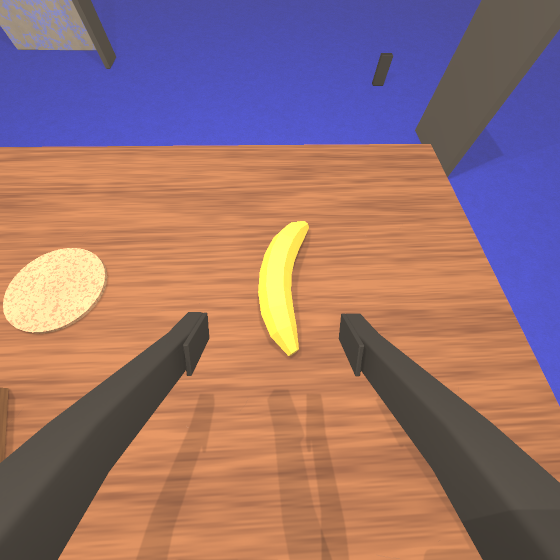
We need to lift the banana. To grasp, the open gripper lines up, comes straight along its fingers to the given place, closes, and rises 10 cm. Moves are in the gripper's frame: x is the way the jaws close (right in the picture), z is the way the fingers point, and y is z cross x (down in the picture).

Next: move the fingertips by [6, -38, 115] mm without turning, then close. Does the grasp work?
No

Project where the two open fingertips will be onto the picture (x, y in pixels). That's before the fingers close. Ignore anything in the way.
[242, 230] and [319, 231]

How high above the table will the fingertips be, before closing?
37 mm
